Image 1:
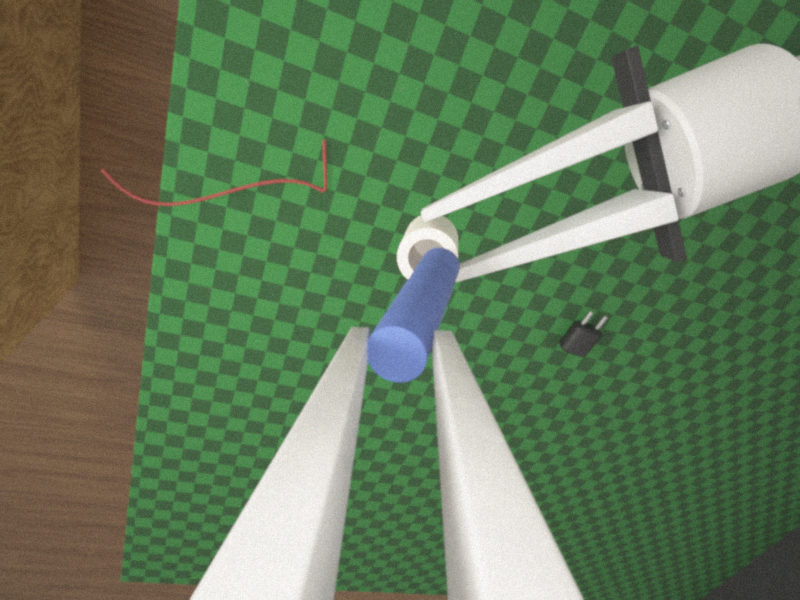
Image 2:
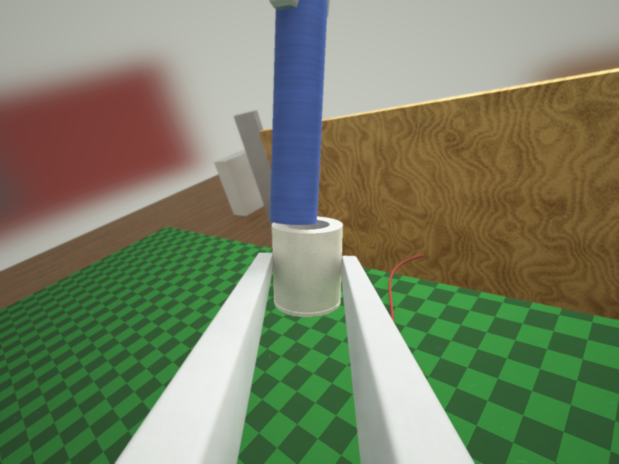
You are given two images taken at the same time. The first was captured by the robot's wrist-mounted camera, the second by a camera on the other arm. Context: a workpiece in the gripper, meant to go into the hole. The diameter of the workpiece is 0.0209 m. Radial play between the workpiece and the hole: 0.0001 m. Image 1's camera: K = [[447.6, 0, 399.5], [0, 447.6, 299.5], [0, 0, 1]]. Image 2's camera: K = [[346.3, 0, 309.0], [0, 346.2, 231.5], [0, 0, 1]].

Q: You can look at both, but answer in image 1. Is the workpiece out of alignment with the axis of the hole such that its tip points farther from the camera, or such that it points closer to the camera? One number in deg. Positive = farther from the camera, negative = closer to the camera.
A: -1

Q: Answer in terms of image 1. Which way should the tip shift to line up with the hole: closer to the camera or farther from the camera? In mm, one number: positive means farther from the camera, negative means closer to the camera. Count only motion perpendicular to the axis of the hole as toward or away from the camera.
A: -2.7

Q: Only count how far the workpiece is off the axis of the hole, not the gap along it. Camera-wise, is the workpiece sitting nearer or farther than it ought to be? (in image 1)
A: farther

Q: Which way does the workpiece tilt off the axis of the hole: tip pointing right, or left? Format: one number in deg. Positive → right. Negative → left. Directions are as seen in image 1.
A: 6

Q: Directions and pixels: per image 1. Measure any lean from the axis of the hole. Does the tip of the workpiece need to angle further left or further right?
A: Further left
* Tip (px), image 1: (440, 266)
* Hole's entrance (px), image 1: (427, 258)
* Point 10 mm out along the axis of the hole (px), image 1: (426, 263)
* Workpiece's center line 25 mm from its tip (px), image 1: (432, 282)
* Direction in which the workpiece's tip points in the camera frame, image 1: [0.23, -0.37, 0.90]
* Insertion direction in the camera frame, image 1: [0.12, -0.38, 0.92]
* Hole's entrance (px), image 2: (307, 224)
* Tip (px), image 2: (293, 221)
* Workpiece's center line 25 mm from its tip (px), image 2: (295, 164)
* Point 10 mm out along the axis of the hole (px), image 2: (307, 202)
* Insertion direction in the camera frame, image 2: [0.00, 0.97, 0.26]
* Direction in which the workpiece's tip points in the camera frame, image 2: [-0.05, 0.99, 0.16]
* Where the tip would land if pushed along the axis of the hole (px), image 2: (293, 226)
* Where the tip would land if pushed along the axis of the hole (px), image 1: (440, 265)

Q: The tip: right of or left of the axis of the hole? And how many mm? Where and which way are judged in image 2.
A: 6.2 mm left

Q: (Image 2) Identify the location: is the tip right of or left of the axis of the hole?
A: Left
